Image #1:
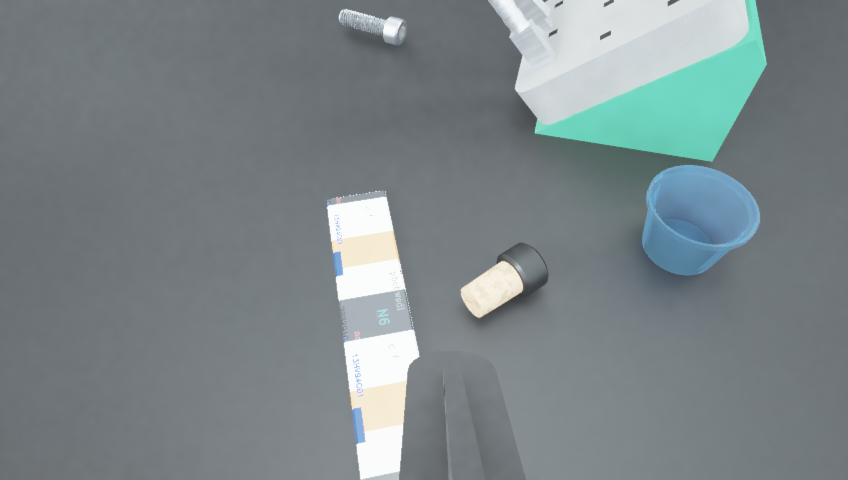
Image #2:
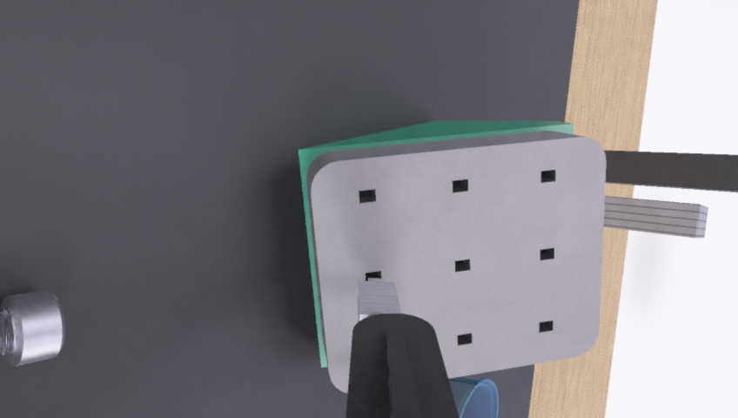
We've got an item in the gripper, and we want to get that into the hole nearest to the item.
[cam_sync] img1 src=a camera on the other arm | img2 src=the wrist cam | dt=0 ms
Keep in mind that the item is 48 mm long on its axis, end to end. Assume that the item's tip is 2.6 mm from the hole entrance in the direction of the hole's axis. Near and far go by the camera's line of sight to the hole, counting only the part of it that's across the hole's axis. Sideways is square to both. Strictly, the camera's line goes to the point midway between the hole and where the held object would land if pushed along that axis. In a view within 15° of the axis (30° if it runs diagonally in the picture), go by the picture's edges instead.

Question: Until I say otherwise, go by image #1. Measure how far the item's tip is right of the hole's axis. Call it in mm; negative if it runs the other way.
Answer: 0
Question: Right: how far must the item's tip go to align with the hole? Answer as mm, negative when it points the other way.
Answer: 0
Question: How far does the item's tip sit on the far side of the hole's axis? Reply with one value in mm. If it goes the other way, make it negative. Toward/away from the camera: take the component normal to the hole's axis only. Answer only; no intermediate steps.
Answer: 0
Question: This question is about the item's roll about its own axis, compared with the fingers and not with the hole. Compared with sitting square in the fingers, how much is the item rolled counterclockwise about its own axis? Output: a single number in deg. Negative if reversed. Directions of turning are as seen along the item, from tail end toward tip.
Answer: -3
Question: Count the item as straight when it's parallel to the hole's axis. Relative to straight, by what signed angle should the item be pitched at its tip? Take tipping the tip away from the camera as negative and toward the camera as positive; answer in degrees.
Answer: -3°
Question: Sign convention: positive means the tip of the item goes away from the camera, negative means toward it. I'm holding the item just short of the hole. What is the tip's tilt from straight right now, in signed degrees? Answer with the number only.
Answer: -3
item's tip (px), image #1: x=549, y=28
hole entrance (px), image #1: x=553, y=32
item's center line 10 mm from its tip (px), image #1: x=534, y=11
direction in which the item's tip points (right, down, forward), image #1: [0.73, 0.54, 0.42]
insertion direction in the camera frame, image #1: [0.64, 0.58, 0.51]
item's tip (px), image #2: x=374, y=281
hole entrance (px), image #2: x=373, y=277
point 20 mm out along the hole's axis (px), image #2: x=389, y=308
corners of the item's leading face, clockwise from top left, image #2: x=370, y=278, x=380, y=278, x=379, y=285, x=369, y=285
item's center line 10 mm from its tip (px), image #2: x=376, y=297
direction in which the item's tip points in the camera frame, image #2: [-0.04, -0.25, 0.97]
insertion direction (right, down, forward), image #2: [-0.18, -0.23, 0.96]
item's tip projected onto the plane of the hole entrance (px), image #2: x=373, y=278
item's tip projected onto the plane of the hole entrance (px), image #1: x=552, y=33
